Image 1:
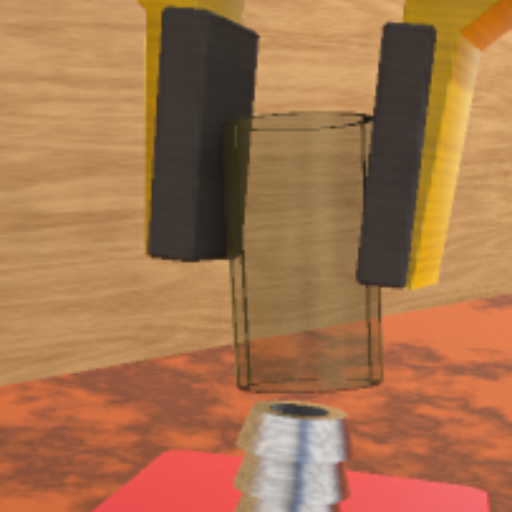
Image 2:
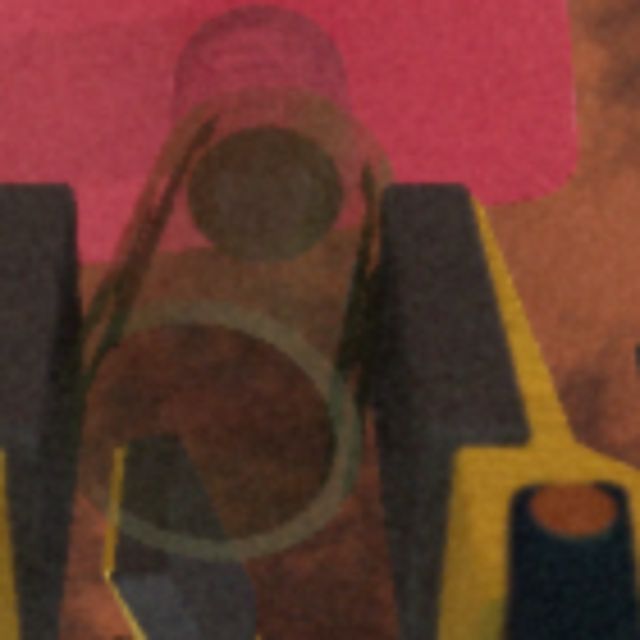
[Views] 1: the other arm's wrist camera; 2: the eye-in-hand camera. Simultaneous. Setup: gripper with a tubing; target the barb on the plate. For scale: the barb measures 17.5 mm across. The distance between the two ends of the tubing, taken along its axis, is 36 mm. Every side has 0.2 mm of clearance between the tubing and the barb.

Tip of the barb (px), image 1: (299, 409)
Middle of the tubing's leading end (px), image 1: (310, 385)
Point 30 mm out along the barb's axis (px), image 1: (321, 194)
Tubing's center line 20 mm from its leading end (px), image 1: (304, 243)
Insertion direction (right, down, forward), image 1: [-0.10, 0.96, 0.27]
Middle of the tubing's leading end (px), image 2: (274, 197)
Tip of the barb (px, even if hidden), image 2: (264, 196)
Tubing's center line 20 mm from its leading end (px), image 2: (239, 315)
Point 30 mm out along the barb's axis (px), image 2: (272, 387)
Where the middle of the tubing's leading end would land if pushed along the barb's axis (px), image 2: (273, 179)
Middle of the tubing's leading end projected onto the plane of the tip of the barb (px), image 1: (307, 408)

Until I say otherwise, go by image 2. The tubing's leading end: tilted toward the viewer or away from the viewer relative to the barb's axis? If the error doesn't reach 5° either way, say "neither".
neither

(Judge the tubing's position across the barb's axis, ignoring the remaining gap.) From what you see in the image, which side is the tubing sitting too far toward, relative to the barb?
The right

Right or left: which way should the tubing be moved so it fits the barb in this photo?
left

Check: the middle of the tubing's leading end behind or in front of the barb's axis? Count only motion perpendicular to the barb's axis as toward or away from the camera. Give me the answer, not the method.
In front

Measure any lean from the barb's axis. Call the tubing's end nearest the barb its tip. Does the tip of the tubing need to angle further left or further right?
Further left

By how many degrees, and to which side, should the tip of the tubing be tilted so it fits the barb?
9° to the left
